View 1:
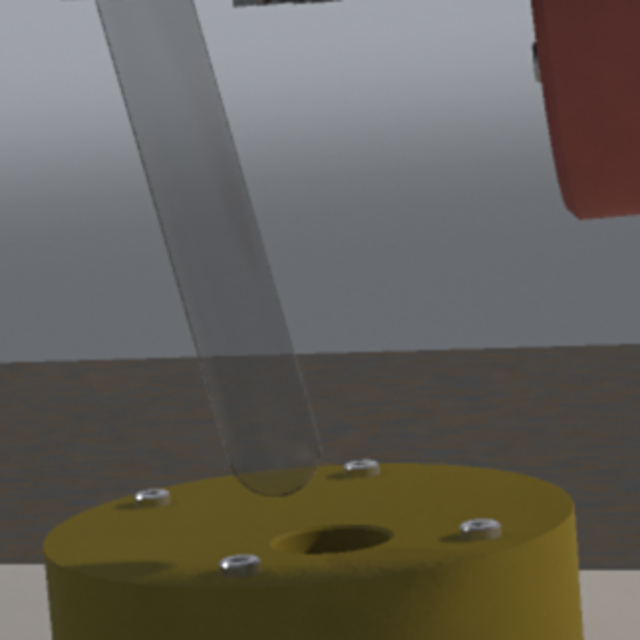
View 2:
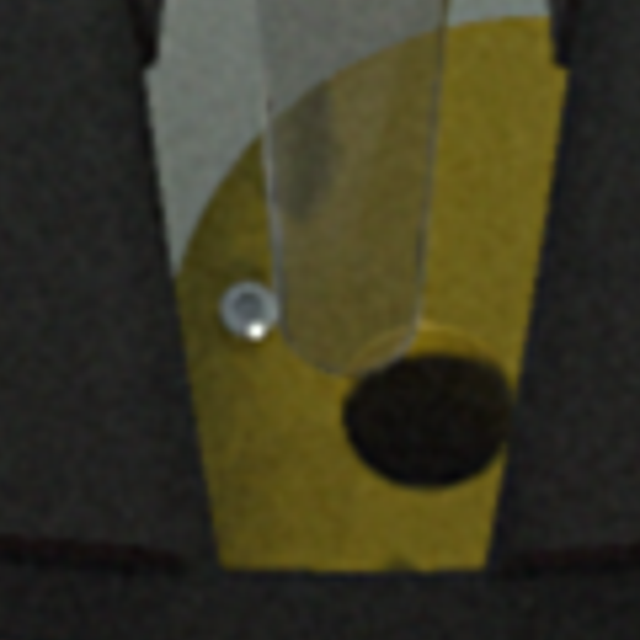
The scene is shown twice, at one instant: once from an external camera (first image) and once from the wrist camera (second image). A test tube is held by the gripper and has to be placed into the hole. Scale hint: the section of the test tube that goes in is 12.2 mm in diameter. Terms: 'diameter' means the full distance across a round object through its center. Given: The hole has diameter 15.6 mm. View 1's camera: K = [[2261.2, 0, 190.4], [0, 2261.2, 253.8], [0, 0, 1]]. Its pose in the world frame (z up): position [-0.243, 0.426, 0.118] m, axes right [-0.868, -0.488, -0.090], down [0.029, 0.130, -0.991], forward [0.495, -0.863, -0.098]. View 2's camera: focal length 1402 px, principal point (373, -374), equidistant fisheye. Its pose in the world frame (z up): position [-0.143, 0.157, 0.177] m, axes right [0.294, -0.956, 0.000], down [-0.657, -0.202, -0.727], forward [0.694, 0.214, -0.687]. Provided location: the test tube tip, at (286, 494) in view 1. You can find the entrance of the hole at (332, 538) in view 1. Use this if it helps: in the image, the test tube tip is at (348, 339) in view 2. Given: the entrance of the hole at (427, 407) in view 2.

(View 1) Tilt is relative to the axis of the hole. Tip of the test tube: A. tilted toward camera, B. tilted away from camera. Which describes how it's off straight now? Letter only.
A
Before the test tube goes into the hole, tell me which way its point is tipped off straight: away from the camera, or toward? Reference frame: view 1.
Toward
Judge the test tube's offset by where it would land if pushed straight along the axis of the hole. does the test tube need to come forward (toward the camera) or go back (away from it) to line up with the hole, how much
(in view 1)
back, 6 mm
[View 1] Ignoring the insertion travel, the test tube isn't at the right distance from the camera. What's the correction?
Move it farther from the camera.
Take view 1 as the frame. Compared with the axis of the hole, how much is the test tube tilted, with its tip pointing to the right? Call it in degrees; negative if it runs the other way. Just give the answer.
11
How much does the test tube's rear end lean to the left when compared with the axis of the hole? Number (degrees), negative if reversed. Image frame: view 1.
11
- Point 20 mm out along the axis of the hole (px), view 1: (319, 390)
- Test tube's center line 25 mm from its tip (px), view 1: (233, 309)
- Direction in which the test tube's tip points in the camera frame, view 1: [0.28, 0.96, 0.03]
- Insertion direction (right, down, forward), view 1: [0.09, 0.99, 0.10]
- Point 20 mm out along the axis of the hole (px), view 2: (436, 343)
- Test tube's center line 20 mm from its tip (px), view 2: (349, 214)
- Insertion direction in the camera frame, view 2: [0.00, 0.73, 0.69]
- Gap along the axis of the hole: 8 mm
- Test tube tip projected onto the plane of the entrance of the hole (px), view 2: (349, 363)
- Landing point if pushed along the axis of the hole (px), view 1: (291, 552)
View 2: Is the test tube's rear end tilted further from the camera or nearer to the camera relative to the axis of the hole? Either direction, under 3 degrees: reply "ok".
Further
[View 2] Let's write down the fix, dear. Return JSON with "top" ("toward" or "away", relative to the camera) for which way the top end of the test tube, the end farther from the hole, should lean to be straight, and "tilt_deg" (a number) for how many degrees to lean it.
{"top": "toward", "tilt_deg": 12}
